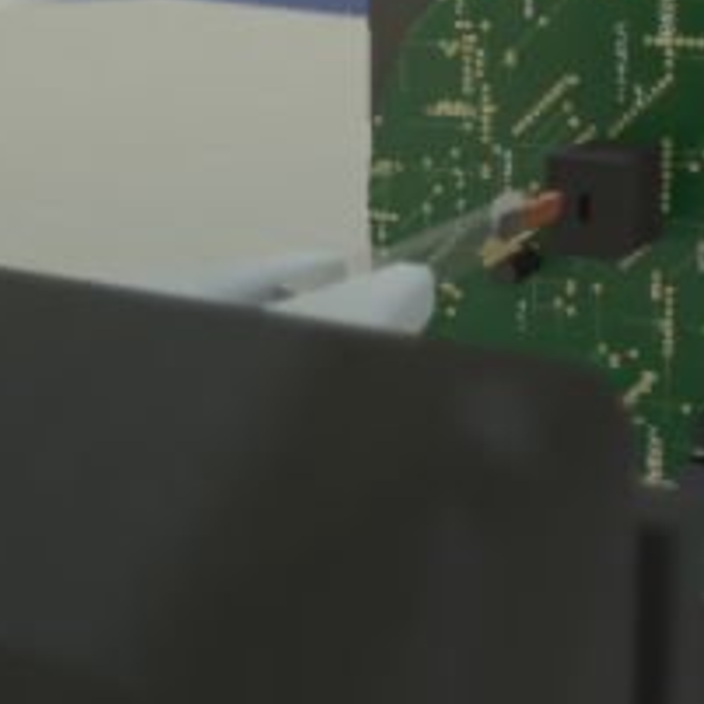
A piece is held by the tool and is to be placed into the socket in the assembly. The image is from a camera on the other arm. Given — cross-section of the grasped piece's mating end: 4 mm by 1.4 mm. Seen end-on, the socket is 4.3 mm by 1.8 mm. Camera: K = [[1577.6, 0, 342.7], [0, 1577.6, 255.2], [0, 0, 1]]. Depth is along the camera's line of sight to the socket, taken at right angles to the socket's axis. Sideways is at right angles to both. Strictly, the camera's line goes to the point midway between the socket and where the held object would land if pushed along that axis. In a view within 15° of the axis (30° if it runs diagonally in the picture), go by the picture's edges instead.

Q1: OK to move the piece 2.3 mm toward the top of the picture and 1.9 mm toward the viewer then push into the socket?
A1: Not yet. That move goes the wrong way. Turn the piece 13 degrees anticlockwise, as seen from its back end. Move the piece 2.3 mm toward the bottom of the picture and 1.9 mm toward the viewer. Then slide it straight in.
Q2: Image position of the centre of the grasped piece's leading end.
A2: [559, 201]
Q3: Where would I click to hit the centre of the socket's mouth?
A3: [583, 208]
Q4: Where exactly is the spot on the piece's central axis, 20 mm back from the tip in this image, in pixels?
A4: [491, 232]
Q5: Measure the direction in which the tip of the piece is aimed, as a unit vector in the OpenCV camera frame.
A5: [0.54, -0.22, 0.81]
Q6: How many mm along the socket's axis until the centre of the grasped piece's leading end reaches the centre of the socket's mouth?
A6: 1.7 mm
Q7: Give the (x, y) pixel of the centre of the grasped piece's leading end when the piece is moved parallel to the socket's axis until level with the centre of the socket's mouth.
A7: [564, 198]
